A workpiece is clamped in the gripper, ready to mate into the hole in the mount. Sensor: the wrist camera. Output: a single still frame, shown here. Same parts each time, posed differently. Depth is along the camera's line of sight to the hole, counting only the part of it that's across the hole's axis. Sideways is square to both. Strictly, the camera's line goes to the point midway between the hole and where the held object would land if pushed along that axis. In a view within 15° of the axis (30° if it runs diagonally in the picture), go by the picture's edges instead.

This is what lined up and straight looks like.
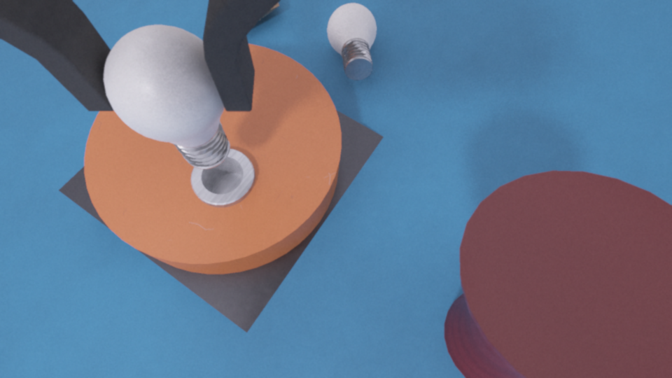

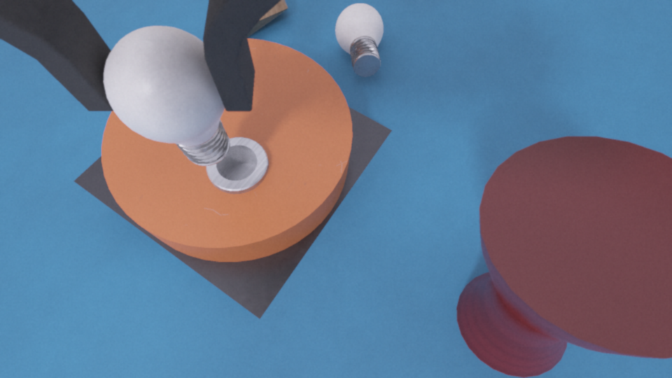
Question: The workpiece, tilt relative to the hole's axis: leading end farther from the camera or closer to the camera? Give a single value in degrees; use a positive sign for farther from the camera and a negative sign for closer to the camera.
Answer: 4
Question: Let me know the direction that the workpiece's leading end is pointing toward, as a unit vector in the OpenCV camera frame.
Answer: [-0.03, 0.35, 0.94]
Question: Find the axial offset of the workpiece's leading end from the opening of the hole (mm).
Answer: 19 mm

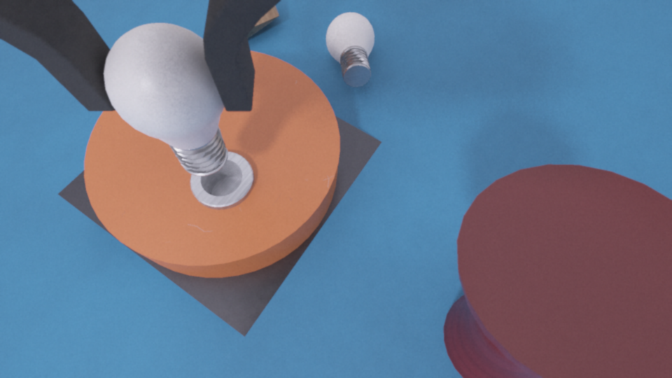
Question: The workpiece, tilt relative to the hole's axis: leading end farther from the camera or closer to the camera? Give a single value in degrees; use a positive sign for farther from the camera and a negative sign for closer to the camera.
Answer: -3
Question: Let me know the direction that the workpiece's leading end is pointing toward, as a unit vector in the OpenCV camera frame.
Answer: [-0.04, 0.49, 0.87]
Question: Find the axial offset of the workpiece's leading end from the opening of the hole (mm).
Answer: 19 mm

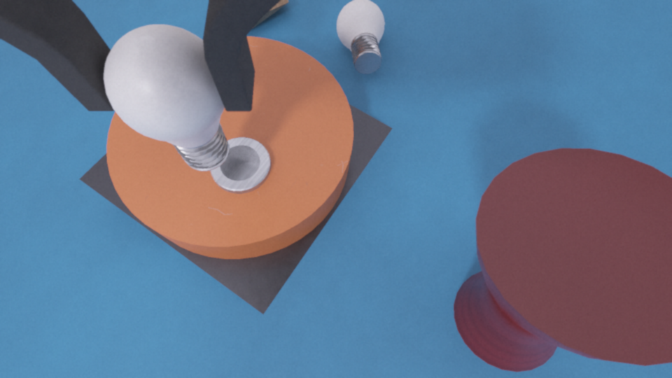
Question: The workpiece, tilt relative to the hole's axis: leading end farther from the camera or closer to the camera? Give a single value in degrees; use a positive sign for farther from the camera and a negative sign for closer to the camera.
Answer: -2
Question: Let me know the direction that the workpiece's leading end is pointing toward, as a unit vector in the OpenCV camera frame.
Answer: [-0.03, 0.42, 0.91]
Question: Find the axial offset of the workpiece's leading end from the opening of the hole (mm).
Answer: 21 mm
